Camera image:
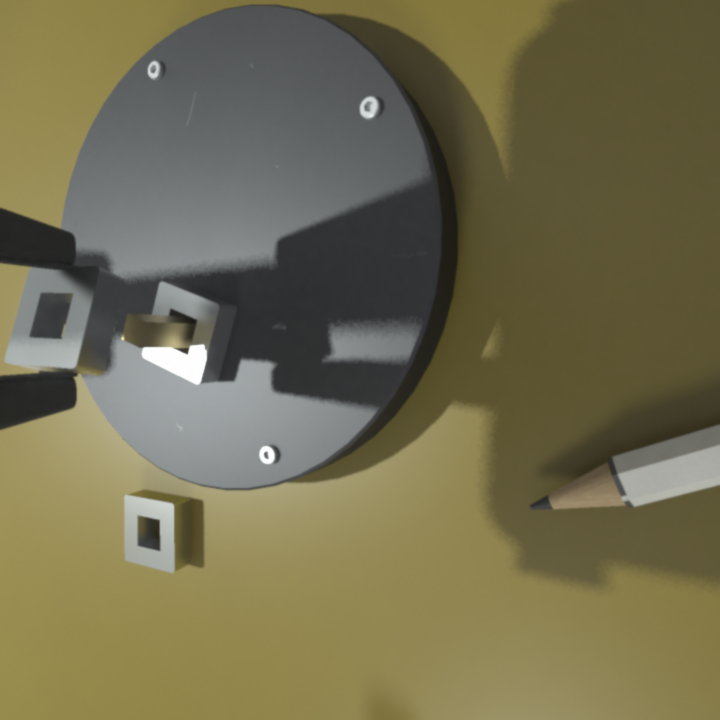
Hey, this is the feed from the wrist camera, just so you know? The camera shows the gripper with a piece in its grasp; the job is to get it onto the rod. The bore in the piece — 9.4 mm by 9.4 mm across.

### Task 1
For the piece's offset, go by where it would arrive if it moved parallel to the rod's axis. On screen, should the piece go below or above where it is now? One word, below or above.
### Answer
below

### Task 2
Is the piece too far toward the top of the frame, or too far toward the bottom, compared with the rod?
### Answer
Too far toward the top

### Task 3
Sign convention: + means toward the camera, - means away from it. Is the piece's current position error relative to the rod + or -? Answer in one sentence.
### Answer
The error is -.

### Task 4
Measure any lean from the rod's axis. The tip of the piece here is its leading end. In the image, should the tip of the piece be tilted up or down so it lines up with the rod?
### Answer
up

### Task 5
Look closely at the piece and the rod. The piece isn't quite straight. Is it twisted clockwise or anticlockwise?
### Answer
anticlockwise

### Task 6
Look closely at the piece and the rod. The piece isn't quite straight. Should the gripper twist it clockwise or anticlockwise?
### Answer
clockwise

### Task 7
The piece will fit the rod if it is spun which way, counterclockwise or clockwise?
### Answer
clockwise

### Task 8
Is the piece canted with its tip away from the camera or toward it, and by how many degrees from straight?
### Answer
Tip away from the camera, 3°
